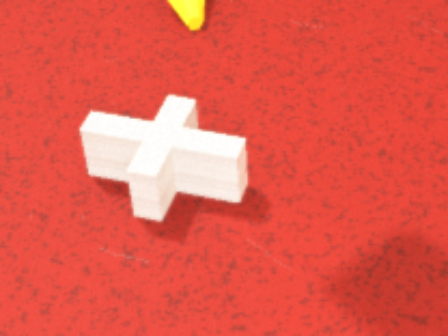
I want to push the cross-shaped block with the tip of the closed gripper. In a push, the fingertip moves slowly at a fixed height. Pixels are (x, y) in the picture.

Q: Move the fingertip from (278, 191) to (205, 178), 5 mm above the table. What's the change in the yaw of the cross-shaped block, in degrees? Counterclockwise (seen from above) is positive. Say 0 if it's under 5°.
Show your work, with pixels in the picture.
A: In the picture, it goes mostly left.
The center of mass is at (165, 157). Projected to the push's height, it's at (167, 172).
The push's line passes through the center of mass.
Pushing left, through the center of mass, slides it with almost no turn.
Answer: 0
